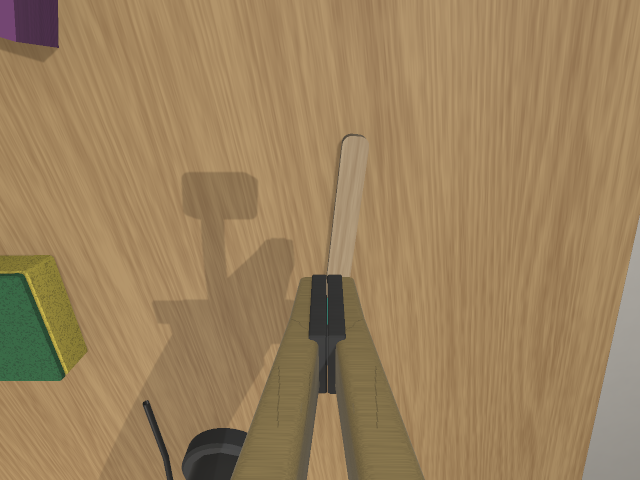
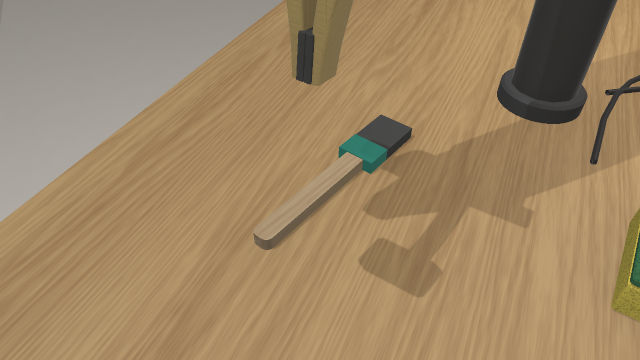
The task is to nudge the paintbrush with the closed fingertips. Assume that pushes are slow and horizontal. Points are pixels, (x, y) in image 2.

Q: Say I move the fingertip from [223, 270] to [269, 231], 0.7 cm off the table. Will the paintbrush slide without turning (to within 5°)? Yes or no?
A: Yes
